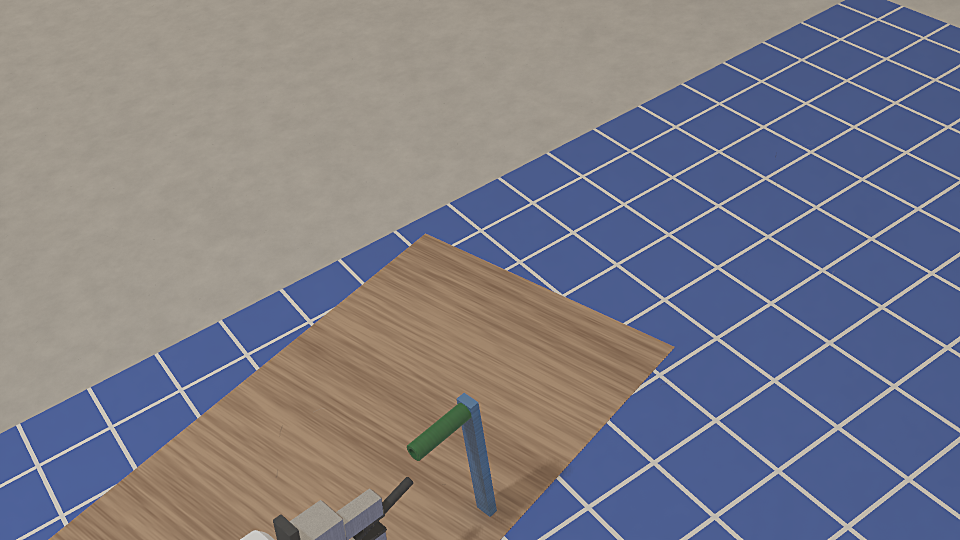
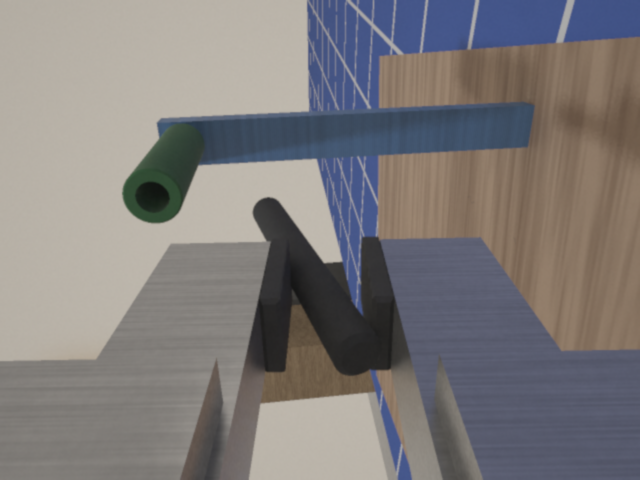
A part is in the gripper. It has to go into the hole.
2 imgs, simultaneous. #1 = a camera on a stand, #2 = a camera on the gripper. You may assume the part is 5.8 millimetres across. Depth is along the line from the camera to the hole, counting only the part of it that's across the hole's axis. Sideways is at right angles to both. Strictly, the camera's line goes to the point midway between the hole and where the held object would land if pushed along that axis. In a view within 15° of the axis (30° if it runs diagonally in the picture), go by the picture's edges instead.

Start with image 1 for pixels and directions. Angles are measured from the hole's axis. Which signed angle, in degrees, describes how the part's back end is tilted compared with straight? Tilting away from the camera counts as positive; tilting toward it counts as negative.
+10°
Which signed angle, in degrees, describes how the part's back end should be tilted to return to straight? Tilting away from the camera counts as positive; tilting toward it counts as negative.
-10°
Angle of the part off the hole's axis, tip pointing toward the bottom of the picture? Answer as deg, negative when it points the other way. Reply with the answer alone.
-7
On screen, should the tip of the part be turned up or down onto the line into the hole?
down
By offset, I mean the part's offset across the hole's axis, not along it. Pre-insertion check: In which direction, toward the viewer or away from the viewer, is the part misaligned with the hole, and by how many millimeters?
Away from the viewer, 19.2 mm
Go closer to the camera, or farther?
Closer.
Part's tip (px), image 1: [410, 479]
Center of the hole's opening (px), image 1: [412, 453]
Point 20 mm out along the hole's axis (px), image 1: [386, 474]
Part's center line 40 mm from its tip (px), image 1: [362, 530]
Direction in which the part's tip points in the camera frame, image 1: [0.67, -0.67, 0.33]
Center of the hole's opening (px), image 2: [152, 197]
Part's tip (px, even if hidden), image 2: [266, 210]
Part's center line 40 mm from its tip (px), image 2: [340, 326]
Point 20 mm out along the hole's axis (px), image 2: [126, 241]
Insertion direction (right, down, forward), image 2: [-0.11, -0.43, 0.90]
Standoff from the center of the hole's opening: 4.2 mm
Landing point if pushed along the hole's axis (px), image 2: [266, 202]
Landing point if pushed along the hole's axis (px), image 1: [415, 475]
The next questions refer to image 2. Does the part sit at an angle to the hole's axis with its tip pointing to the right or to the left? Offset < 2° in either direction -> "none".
Left
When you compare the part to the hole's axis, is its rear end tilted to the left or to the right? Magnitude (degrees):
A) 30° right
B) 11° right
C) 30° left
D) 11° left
B
